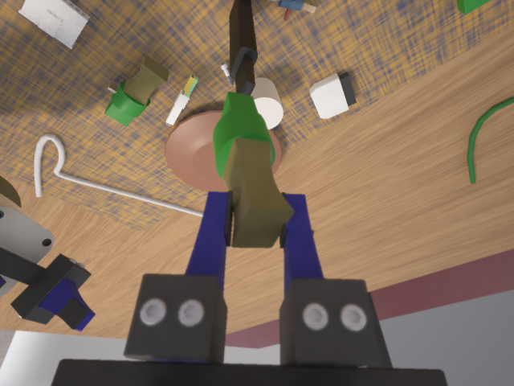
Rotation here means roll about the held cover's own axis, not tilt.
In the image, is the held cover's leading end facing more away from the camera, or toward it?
Away
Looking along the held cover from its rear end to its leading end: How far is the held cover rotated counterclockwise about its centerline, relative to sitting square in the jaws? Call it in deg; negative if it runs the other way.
-17
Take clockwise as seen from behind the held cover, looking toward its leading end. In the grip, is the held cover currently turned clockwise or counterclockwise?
Clockwise
